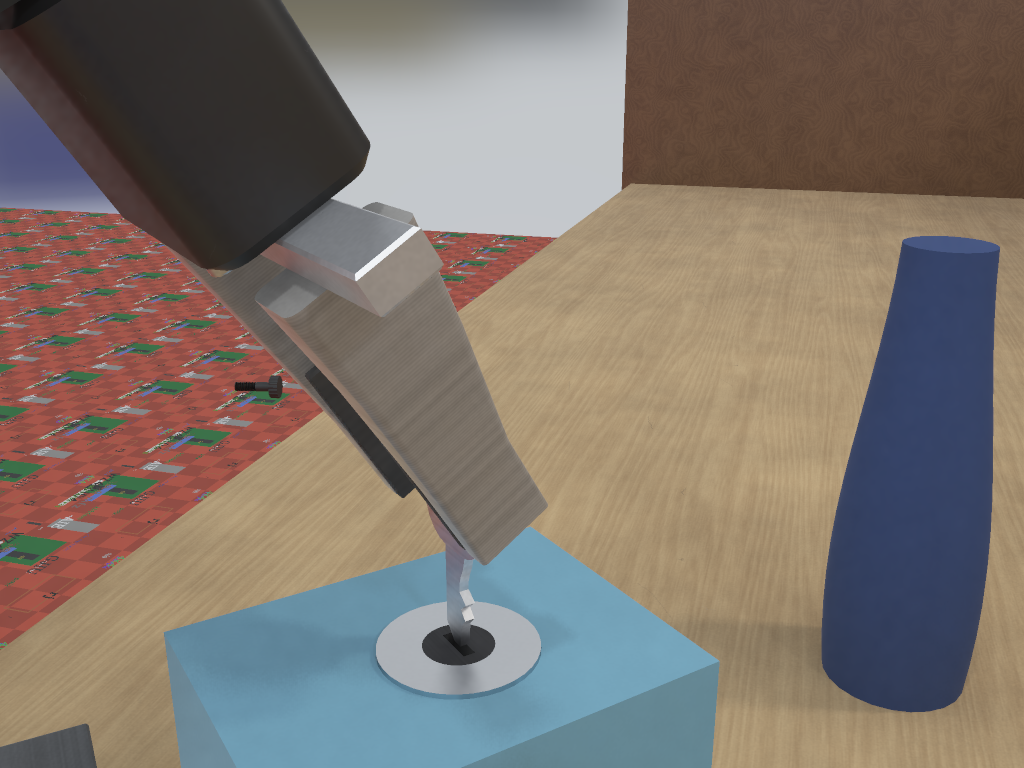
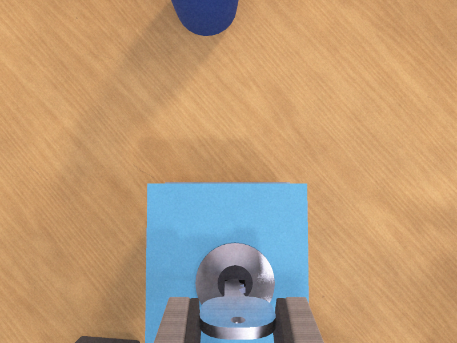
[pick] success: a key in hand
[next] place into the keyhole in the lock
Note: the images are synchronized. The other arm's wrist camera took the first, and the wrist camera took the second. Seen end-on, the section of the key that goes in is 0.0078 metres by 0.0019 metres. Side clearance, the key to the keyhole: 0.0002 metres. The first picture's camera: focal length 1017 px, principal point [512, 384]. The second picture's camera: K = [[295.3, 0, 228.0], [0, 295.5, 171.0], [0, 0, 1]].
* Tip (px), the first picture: [461, 642]
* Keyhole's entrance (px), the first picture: [458, 644]
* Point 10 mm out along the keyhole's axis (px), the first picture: [457, 597]
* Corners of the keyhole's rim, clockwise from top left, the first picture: [442, 635], [453, 631], [475, 652], [463, 656]
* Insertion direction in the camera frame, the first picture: [0.00, 0.95, 0.32]
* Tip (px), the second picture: [234, 281]
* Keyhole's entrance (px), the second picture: [235, 283]
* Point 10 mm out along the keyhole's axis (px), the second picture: [235, 292]
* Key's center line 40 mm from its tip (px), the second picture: [238, 331]
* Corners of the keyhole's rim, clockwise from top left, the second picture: [224, 280], [245, 280], [245, 286], [224, 286]
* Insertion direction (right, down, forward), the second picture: [0.00, 0.05, 1.00]
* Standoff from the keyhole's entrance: 0.2 mm
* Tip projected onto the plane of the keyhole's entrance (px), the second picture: [234, 281]
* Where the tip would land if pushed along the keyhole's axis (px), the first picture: [462, 642]

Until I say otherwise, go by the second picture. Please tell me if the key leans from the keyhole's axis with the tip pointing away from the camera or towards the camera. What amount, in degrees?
0 degrees

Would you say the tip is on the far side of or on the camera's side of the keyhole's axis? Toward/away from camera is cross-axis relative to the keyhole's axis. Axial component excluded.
Camera's side

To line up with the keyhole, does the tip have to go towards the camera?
No
